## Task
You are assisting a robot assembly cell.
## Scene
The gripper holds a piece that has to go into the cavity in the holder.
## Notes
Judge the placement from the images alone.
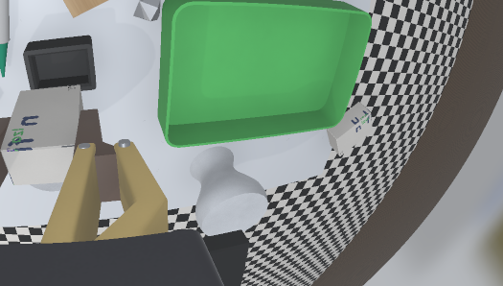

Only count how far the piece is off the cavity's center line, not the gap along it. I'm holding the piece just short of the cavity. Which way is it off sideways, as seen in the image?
Left.
